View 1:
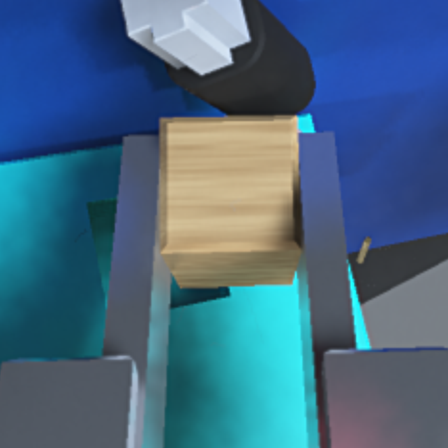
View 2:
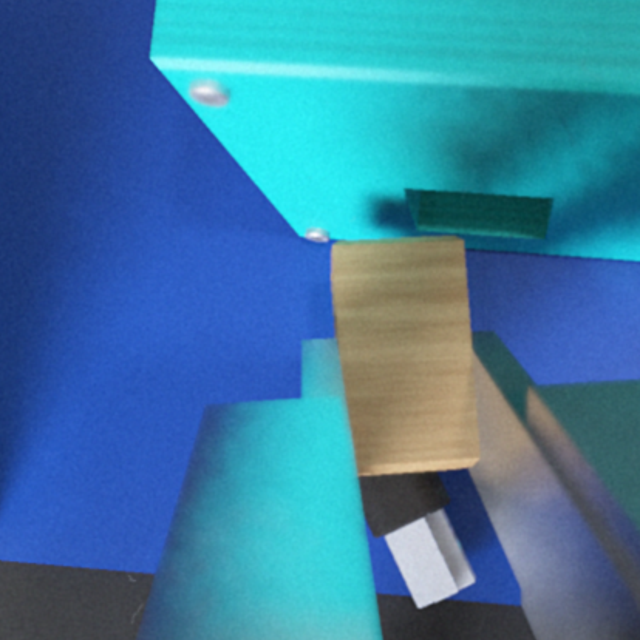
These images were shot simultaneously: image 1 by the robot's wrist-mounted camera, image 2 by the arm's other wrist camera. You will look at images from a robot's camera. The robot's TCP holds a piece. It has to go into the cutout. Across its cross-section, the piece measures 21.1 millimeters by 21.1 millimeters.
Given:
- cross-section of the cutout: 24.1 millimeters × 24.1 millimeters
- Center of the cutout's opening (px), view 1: (158, 249)
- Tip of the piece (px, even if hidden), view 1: (235, 232)
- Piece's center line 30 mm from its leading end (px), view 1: (231, 193)
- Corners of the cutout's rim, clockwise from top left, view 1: (86, 202), (205, 181), (231, 296), (109, 321)
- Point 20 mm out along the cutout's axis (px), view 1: (165, 223)
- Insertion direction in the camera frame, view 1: [-0.19, 0.25, 0.95]
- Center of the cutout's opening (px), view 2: (479, 215)
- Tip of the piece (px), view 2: (392, 253)
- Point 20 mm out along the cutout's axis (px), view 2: (468, 329)
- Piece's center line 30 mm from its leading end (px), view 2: (404, 426)
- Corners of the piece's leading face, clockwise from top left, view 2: (339, 240), (454, 235), (439, 265), (337, 269)
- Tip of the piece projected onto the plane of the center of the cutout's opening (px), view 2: (397, 207)
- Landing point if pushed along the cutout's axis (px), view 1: (229, 242)
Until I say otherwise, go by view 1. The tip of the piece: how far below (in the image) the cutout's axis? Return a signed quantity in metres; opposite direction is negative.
-0.0021
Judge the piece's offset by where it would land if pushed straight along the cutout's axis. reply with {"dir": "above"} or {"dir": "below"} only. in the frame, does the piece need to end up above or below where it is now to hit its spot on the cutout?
{"dir": "below"}
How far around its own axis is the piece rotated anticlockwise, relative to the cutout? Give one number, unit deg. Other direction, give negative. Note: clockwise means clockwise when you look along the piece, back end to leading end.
-11.7
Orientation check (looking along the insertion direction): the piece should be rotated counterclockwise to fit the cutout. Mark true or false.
True
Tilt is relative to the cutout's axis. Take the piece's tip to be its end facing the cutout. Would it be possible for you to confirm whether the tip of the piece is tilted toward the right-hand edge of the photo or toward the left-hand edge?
It is tilted toward the right-hand edge.
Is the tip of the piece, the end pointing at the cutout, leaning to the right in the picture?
Yes
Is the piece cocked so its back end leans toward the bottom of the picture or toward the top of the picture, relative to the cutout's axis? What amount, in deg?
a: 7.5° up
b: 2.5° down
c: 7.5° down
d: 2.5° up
b
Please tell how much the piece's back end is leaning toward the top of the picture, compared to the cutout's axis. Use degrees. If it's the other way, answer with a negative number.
-2.5
